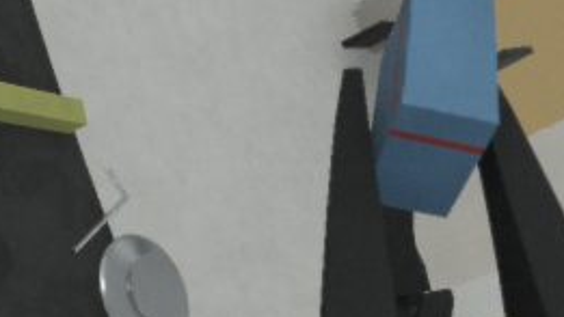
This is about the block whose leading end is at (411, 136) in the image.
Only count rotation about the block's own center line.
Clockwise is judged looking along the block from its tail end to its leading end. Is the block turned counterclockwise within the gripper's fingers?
No
